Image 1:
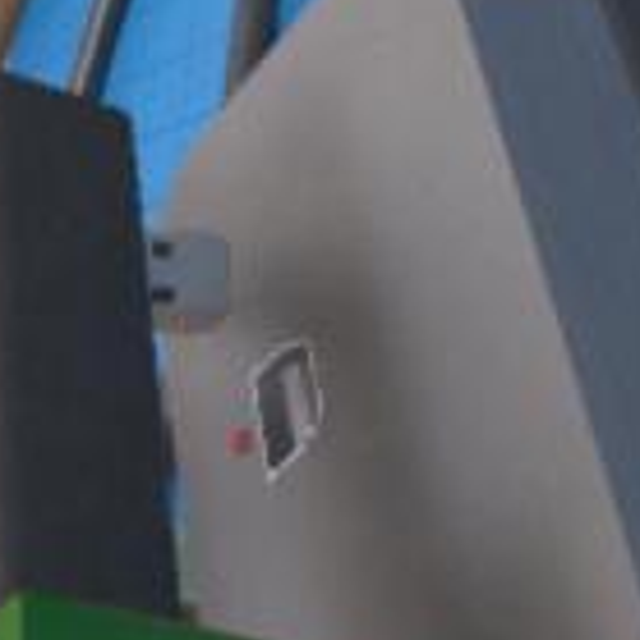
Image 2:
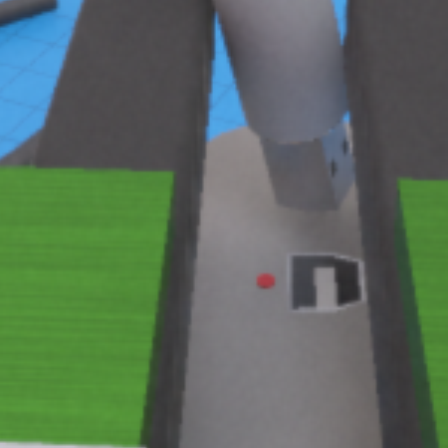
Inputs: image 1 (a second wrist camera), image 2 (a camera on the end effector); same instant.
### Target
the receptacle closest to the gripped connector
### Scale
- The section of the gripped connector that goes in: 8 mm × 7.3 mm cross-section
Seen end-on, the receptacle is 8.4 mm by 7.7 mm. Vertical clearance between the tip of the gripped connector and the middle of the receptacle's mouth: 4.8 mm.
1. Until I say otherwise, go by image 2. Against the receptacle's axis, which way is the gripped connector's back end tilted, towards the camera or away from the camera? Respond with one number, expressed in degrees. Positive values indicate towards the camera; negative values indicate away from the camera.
5
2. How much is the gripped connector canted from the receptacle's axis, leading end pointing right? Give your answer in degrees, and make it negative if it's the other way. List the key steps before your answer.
Leading end at [319, 188]
20 mm back along its center line: [285, 52]
If it were straight, that would be at [314, 41]
The difference has a component of 28.9 px left
At about 9.08 px/mm, that's 28.9 / 9.08 = 3.2 mm
Its back end leans asin(3.2 / 20) = 9° that way, so its leading end points right
Answer: 9
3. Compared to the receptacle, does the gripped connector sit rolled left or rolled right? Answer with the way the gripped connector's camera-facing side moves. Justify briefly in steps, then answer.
Across its leading end, its midline runs from [291, 183] to [348, 194]
Matched to the receptacle, that would run from [289, 193] to [350, 184]
So it's rolled about 26° left
Answer: Left
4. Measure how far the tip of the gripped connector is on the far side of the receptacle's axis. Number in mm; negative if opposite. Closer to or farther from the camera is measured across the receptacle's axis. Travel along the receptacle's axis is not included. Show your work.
Image 2: leading end at [319, 188], receptacle at [325, 281]
Image 1: leading end at [213, 280], receptacle at [287, 401]
Let g be the gap along the axis, d the offset away from image 2's camera, and s the offset to the right in image 2
s ≈ -0.3 mm
In image 2 it looks 10.3 mm out along the axis: 0.75 g + 0.67 d = 10.3
In image 1 it looks -8.1 mm across the axis (down is positive): -0.83 d - 0.56 s = -8.1
Solving: g = 4.8 mm, d = 10.0 mm
Answer: 10.0
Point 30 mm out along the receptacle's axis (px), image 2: [317, 48]
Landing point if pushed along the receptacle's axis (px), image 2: [320, 222]
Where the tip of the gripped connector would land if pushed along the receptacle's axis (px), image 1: [266, 293]
